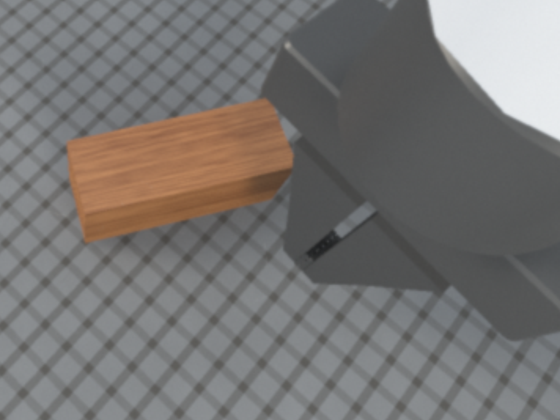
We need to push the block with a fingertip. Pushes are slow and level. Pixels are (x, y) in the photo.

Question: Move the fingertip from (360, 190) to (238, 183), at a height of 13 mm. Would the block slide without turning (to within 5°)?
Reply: Yes
